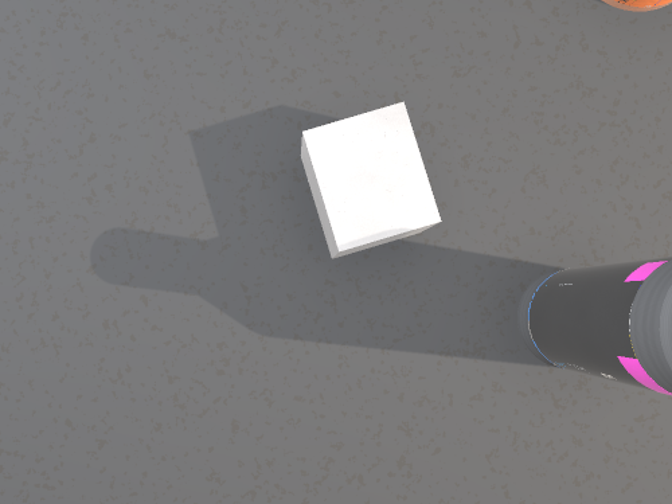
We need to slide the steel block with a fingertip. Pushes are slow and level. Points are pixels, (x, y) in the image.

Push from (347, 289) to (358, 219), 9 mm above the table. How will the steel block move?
It slides along with almost no turn.
